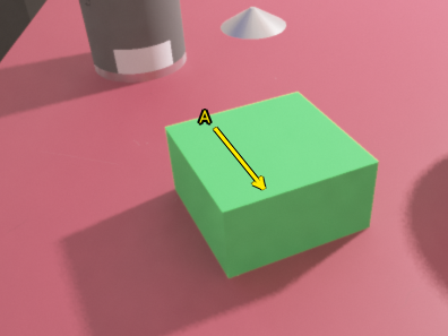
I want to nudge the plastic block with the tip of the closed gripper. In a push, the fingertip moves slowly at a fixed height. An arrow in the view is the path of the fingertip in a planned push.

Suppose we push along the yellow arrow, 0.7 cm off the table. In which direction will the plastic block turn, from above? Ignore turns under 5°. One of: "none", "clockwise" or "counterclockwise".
none

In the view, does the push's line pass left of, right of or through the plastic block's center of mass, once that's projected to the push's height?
Through it

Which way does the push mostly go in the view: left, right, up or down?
down

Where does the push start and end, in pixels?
From [215, 129] to [263, 187]
